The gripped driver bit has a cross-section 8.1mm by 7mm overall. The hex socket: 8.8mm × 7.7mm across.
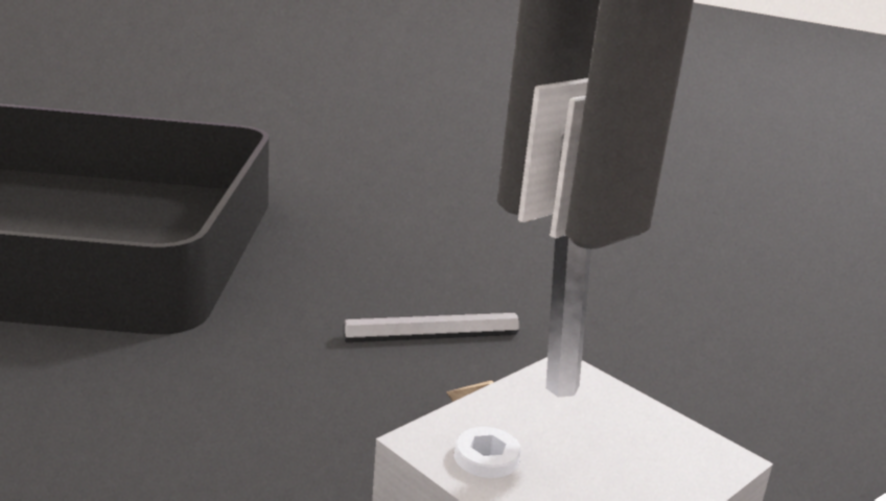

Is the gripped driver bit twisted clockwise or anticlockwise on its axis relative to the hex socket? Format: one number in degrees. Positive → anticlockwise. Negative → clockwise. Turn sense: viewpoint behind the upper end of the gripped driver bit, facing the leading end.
-7
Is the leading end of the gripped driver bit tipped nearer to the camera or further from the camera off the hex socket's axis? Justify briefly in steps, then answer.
If it were straight, the gripped driver bit would be seen about 58° from end-on
It's seen about 53° from end-on
Its upper end leans 58 - 53 = 5° nearer to the camera, so its leading end points further from the camera
Answer: further
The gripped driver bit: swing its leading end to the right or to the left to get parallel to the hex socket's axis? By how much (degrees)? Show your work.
Leading end at (562, 388)
30 mm back along its center line: (570, 277)
If it were straight, that would be at (581, 272)
The difference has a component of 10.1 px to the left
At about 4.65 px/mm, that's 10.1 / 4.65 = 2.2 mm
Its upper end leans asin(2.2 / 30) = 4° that way, so its leading end points to the right
Answer: 4 degrees left
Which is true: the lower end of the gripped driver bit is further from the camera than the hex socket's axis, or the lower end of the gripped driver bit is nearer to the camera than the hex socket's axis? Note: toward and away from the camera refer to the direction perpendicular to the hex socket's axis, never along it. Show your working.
Leading end at (562, 388), hex socket at (488, 445)
Gap along the axis ≈ 11.2 mm
Pushed straight in, it lands at (556, 428)
Its miss has a component of 27.3 px further from the camera
Scale that way ≈ 2.51 px/mm
Offset = 27.3 / 2.51 = 10.9 mm
Answer: further
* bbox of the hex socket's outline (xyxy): [470, 434, 506, 456]
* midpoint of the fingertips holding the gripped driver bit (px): (571, 219)
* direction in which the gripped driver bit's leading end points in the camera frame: [0.00, 0.88, 0.48]
